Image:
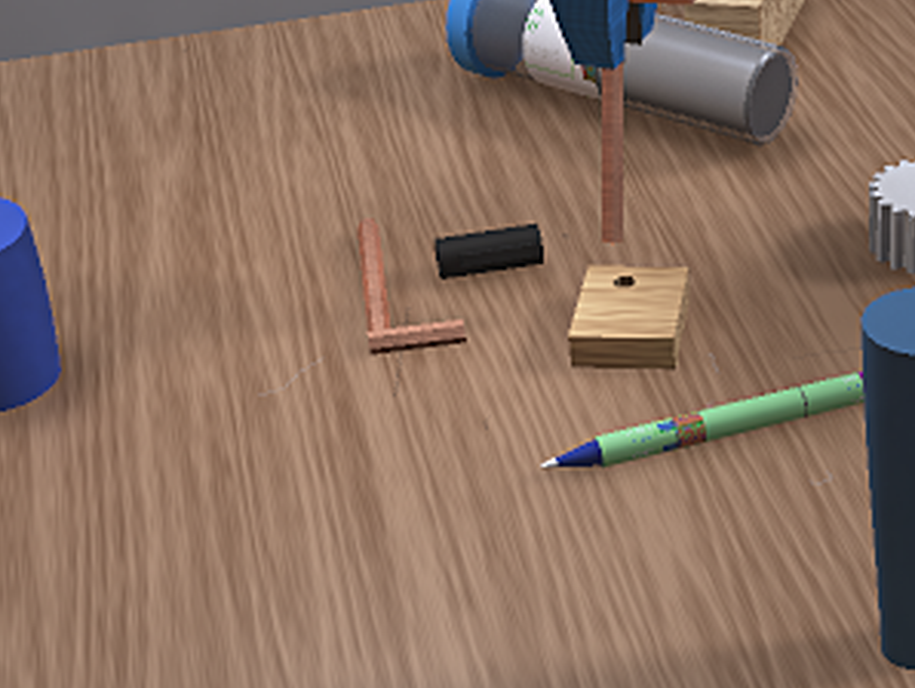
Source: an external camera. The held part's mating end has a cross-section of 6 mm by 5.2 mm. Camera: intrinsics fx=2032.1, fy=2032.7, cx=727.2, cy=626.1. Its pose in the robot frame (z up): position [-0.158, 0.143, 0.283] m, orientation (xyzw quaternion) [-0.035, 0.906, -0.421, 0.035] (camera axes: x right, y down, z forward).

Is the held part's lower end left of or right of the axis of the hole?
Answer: Left
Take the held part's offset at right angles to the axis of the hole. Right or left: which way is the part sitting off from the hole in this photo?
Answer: left
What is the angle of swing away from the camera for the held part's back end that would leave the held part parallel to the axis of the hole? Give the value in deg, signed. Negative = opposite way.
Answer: -20
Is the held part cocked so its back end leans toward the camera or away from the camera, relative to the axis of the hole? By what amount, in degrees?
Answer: 20° away
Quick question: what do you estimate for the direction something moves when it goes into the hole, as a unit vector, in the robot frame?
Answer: [0.00, 0.00, -1.00]
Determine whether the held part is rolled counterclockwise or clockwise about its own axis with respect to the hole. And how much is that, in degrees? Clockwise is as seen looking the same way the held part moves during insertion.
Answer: Unclear from this view: probably between 41° clockwise and 20° counterclockwise. A closer look or another angle would help.
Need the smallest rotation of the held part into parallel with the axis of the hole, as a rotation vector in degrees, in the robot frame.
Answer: [-20, 1, 0]
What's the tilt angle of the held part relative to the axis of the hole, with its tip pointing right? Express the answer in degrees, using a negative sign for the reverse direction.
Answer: -5
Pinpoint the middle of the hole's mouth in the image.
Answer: (624, 282)
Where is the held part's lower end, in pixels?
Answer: (612, 241)
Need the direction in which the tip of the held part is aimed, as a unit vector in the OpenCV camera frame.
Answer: [-0.02, 0.94, 0.34]
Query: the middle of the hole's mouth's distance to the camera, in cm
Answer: 54.2 cm
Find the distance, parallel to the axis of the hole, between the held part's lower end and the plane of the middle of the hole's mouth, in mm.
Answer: 11.9 mm
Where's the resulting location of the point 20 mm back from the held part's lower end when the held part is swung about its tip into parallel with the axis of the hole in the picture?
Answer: (606, 171)
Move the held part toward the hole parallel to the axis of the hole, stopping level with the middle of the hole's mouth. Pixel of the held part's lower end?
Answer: (615, 282)
